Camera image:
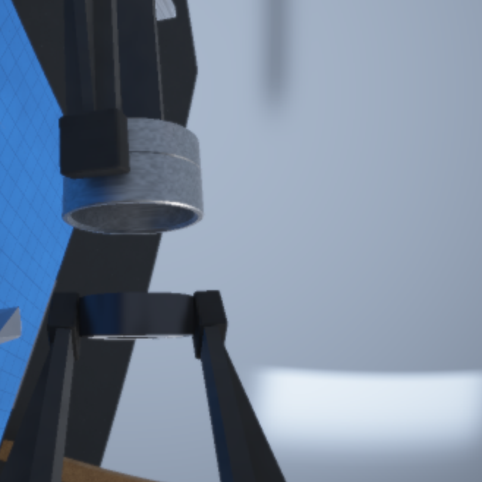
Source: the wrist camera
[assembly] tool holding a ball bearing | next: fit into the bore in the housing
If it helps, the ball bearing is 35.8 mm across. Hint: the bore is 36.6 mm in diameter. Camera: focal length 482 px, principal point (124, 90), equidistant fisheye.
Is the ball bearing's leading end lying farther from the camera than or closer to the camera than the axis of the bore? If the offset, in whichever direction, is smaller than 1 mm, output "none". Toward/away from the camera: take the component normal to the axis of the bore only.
Farther
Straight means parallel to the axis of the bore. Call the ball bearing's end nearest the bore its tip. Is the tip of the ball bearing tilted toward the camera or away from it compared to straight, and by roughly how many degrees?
Away from the camera, 3°
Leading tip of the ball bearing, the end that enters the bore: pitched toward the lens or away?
Away
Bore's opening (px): (132, 220)
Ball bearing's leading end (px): (136, 299)
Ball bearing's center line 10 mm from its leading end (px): (136, 330)
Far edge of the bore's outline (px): (133, 233)
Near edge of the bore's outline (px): (132, 204)
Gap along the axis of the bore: 22 mm
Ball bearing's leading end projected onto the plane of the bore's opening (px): (135, 232)
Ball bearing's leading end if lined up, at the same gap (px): (133, 295)
